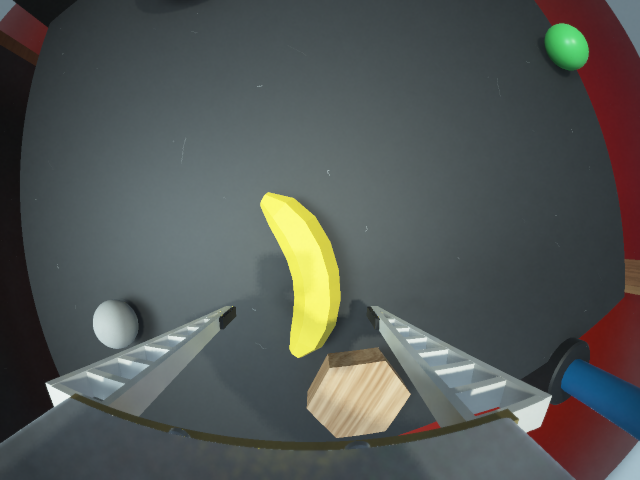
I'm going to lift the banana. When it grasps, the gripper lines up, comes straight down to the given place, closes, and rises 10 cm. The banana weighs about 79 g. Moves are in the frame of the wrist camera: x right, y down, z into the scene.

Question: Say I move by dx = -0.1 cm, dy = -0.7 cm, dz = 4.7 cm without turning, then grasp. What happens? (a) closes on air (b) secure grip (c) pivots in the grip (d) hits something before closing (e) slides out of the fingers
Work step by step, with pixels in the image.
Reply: Open fingertips: (251, 287) and (355, 287)
Their height above the table: 0.3 cm
Way in: clear.
The fingers overlap it by 2.7 cm from their tips.
Width at the pads: 3.4 cm
Once gripped, the pads press on it head-on.
Weight: about 79 g
Center of mass: (306, 275), 1.4 cm horizontally from the middle of where it's gripped
The pads can hold that.
Answer: b
